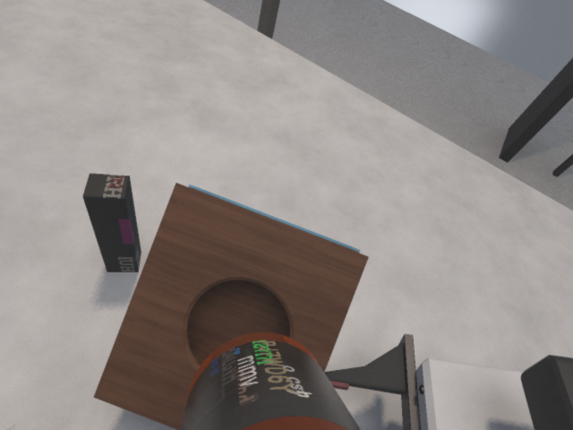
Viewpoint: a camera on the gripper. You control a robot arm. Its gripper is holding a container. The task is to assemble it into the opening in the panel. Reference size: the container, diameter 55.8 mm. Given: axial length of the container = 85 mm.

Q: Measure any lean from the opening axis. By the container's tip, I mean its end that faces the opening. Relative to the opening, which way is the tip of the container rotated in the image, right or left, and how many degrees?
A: Left, 10.0 degrees
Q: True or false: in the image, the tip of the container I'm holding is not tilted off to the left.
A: False
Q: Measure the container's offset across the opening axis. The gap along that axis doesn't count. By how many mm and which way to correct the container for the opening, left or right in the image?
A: 17 mm left
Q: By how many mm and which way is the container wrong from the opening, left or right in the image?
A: 17 mm right
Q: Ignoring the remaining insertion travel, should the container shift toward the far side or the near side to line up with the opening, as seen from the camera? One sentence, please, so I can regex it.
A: It should shift toward the near side.
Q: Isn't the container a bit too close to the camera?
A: No
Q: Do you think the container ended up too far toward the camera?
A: No
